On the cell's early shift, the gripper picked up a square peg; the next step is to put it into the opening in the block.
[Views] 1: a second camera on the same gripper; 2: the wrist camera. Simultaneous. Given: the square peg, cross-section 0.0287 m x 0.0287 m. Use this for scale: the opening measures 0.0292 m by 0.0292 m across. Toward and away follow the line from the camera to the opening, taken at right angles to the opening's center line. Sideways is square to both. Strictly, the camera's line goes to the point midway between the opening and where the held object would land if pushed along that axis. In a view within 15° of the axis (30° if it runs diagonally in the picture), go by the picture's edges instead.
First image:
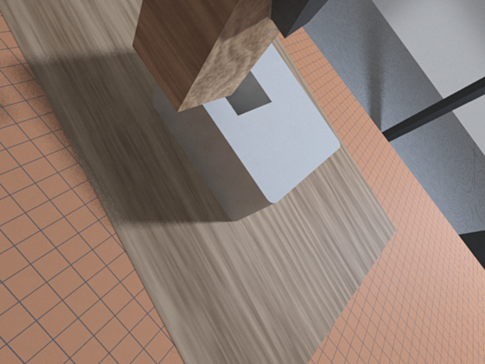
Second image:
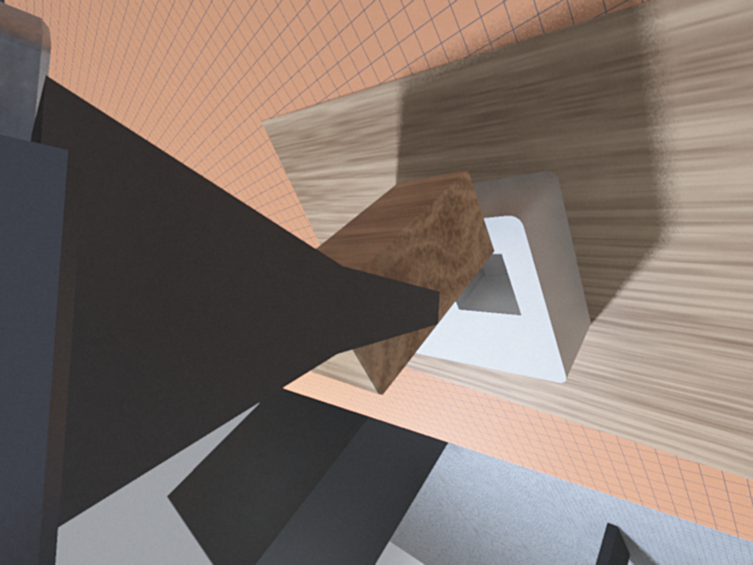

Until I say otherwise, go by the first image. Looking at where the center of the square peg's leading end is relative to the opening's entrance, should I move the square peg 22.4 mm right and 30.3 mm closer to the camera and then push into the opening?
No. That move goes the wrong way. Move the square peg 22.4 mm right and 30.3 mm farther from the camera. Then push it straight in.
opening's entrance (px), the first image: x=240, y=85
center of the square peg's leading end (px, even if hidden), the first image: x=185, y=73
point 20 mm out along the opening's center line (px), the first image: x=262, y=56
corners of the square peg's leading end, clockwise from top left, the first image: x=134, y=48, x=192, y=42, x=229, y=95, x=177, y=111
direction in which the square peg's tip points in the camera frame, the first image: [-0.52, 0.36, 0.77]
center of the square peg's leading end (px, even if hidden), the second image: x=444, y=215
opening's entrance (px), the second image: x=478, y=284
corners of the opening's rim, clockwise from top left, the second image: x=436, y=255, x=501, y=253, x=521, y=315, x=458, y=309
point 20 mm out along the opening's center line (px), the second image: x=454, y=316
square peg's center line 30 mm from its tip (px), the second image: x=394, y=266
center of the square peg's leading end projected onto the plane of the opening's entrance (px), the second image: x=460, y=200
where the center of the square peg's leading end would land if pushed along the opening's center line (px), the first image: x=176, y=91
